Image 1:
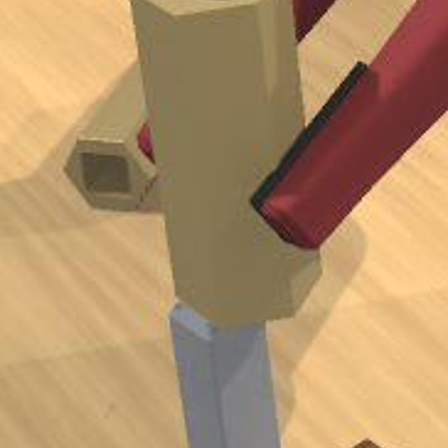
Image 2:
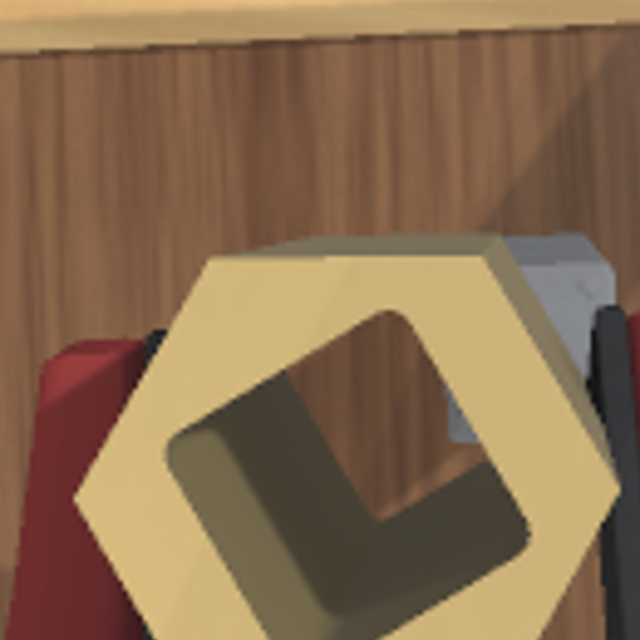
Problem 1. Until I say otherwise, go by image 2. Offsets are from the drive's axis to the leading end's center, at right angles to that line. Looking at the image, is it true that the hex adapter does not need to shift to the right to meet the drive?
No

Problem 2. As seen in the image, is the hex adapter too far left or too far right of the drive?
Too far left

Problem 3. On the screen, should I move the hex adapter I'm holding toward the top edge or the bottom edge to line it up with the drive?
top

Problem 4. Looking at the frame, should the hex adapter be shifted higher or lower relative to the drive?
Higher

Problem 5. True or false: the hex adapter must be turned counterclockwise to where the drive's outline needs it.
False

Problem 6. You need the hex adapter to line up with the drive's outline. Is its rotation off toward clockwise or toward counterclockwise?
It's off toward counterclockwise.

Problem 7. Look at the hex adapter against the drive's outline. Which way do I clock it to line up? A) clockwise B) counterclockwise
A
